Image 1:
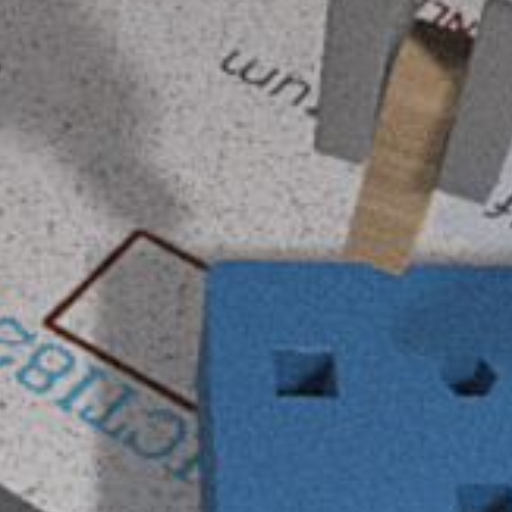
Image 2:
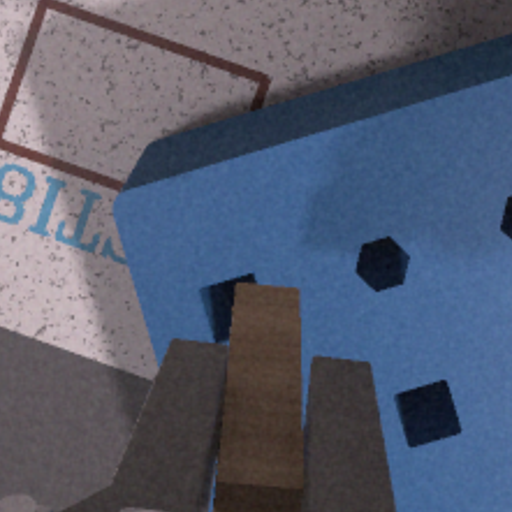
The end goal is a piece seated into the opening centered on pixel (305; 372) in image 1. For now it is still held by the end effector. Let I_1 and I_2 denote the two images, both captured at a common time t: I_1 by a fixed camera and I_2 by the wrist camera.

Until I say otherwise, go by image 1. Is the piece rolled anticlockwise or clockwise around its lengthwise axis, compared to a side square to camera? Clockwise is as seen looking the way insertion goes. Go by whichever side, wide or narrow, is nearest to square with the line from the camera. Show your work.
Across its tip, its midline runs from [352, 232] to [410, 253]
Square to the camera, that would run from [351, 234] to [411, 251]
So it's rolled about 6° clockwise
=> Clockwise
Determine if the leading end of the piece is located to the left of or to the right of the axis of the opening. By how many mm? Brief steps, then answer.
Tip at [381, 243], opening at [305, 372]
Gap along the axis ≈ 28.2 mm
Pushed straight in, it lands at [358, 338]
Its miss has a component of 45.1 px to the right
Scale that way ≈ 4.87 px/mm
Offset = 45.1 / 4.87 = 9.3 mm
=> 9.3 mm right
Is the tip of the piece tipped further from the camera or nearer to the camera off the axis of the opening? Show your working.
If it were straight, the piece would be seen about 45° from end-on
It's seen about 40° from end-on
Its tail end leans 45 - 40 = 5° nearer to the camera, so its tip points further from the camera
=> Further
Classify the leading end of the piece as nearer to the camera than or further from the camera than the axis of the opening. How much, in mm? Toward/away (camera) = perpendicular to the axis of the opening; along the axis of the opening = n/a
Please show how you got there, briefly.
Image 1: tip at [381, 243], opening at [305, 372]
Image 2: tip at [264, 315], opening at [233, 308]
Let g be the gap along the axis, d the offset away from image 1's camera, and s the offset to the right in image 1
s ≈ 9.3 mm
In image 1 it looks 27.2 mm out along the axis: 0.65 g + 0.76 d - 0.02 s = 27.2
In image 2 it looks 0.1 mm out along the axis: 0.44 g - 0.87 d - 0.23 s = 0.1
Solving: g = 28.4 mm, d = 11.8 mm
=> 11.8 mm further
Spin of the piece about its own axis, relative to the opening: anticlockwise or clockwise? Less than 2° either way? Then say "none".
Clockwise
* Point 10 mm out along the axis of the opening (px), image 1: [311, 340]
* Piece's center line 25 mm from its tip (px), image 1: [408, 154]
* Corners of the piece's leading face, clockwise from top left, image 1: [362, 210], [420, 231], [400, 276], [342, 254]
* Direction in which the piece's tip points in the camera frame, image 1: [-0.05, 0.46, 0.89]
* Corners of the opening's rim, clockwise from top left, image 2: [198, 289], [252, 273], [269, 327], [214, 343]
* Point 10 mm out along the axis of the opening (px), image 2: [229, 332]
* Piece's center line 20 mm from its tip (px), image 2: [261, 384]
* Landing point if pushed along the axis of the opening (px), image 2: [273, 251]
